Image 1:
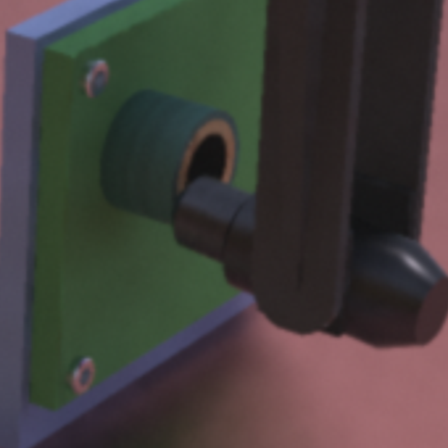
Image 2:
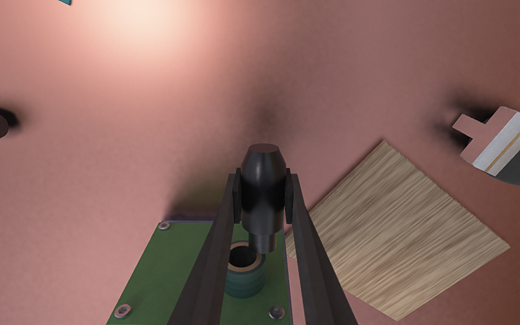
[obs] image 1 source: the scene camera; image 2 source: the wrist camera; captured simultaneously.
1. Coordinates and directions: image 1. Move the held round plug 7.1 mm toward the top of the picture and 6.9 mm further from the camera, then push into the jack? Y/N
No. Swing the held round plug's rear end 5° toward the top of the picture, pivoting on its leading end. Then make that move, and push it straight in.
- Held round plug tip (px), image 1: [185, 207]
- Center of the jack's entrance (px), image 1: [206, 170]
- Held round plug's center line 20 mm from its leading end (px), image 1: [283, 248]
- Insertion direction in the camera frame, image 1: [-0.82, -0.24, 0.52]
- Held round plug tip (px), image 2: [262, 248]
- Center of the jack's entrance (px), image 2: [242, 256]
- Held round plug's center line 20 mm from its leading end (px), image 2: [262, 211]
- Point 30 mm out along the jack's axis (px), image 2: [239, 202]
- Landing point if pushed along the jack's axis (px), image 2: [262, 251]
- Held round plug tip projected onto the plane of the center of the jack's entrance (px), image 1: [176, 204]
